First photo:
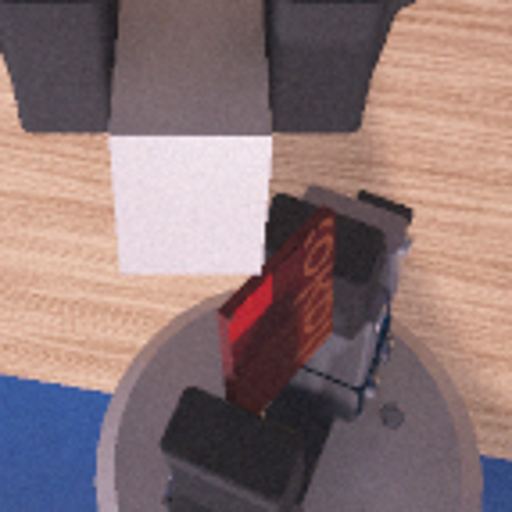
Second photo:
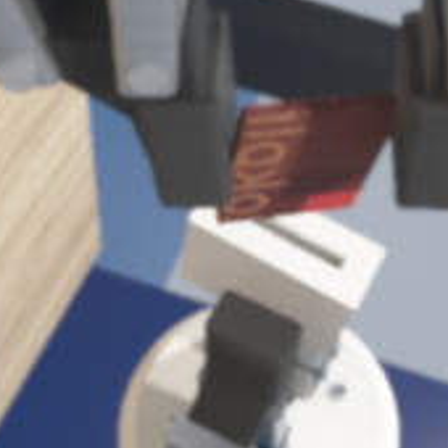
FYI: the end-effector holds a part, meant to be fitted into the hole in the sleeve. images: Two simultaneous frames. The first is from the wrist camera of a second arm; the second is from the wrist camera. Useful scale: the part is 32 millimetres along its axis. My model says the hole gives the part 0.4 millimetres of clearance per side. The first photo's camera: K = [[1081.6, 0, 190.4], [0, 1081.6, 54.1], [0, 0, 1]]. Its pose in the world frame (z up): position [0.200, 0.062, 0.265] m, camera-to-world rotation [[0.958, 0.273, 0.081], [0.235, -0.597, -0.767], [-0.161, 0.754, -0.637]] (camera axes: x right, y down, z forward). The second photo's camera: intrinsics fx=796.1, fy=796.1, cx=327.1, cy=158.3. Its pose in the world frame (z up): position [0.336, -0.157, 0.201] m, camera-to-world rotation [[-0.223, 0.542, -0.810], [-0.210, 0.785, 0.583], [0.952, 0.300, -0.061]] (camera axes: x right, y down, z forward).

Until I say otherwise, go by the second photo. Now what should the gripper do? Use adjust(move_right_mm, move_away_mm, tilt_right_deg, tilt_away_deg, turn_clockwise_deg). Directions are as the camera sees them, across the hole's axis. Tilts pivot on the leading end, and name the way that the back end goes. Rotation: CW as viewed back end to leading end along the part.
adjust(2.1, 12.0, -2, 5, 42)
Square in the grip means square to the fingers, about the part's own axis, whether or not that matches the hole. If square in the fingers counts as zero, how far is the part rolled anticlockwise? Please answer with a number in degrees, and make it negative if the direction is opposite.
+15
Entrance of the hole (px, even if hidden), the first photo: [190, 144]
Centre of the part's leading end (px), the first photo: [277, 258]
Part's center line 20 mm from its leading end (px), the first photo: [281, 337]
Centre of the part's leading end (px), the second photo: [284, 211]
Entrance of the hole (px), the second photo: [288, 234]
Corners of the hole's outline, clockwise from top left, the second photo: [239, 201], [345, 258], [339, 268], [232, 211]
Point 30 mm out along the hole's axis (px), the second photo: [320, 145]
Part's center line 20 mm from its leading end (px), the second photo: [309, 149]
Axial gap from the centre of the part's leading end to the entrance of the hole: 24.5 mm
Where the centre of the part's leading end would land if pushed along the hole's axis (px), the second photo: [261, 280]
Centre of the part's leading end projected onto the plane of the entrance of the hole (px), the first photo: [288, 146]
